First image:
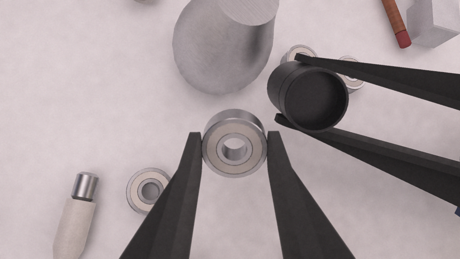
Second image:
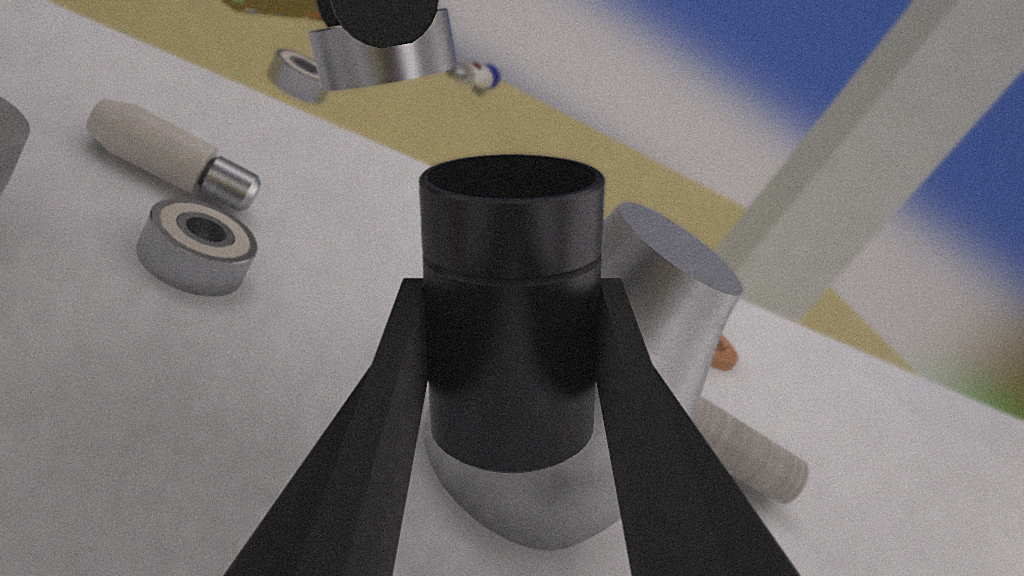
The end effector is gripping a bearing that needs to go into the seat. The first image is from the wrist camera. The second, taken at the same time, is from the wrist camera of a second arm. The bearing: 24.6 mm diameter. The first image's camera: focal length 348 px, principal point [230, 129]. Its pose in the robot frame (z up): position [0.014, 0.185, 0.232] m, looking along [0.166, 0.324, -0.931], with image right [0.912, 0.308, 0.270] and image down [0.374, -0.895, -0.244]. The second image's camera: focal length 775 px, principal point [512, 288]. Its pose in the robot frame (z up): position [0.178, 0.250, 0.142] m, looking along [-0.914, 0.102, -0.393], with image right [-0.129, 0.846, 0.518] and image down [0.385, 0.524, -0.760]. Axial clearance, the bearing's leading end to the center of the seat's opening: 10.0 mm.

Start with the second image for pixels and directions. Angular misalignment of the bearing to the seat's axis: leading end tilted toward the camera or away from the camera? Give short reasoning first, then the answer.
Leading end at [390, 77]
10 mm back along its center line: [378, 18]
If it were straight, that would be at [386, 18]
The difference has a component of 0.2 px away from the camera
At about 0.55 px/mm, that's 0.2 / 0.55 = 0.4 mm
Its rear end leans asin(0.4 / 10) = 2° that way, so its leading end points toward the camera
Final answer: toward
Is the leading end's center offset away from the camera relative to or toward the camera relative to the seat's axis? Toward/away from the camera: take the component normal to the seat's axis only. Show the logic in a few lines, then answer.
The second image: leading end at [390, 77], seat at [512, 174]
The first image: leading end at [234, 138], seat at [317, 101]
Let g be the gap along the axis, d the offset away from the second image's camera, and s the offset to the right in the second image
s ≈ -19.1 mm
In the second image it looks 17.3 mm out along the axis: 0.97 g + 0.25 d + 0.02 s = 17.3
In the first image it looks -19.5 mm out along the axis: 0.35 g - 0.89 d - 0.29 s = -19.5
Solving: g = 10.0 mm, d = 32.1 mm
Final answer: away
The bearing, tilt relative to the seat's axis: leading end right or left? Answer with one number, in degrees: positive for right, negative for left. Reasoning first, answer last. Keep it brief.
Leading end at [390, 77]
10 mm back along its center line: [378, 18]
If it were straight, that would be at [386, 18]
The difference has a component of 8.9 px left
At about 5.79 px/mm, that's 8.9 / 5.79 = 1.5 mm
Its rear end leans asin(1.5 / 10) = 9° that way, so its leading end points right
Final answer: 9
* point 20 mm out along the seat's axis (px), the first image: [334, 111]
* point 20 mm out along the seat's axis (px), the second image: [512, 32]
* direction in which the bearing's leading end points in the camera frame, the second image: [0.16, 0.92, 0.36]
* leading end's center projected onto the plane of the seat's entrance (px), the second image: [393, 132]
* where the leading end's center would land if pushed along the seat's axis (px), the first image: [232, 131]
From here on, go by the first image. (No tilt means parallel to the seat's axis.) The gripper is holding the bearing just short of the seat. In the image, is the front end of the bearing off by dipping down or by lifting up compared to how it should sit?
up
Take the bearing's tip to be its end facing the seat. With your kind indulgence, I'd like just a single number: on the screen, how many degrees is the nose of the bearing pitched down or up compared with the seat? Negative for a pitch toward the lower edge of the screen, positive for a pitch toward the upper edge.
+8°
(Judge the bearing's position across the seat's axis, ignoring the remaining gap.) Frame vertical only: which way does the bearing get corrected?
Toward the top
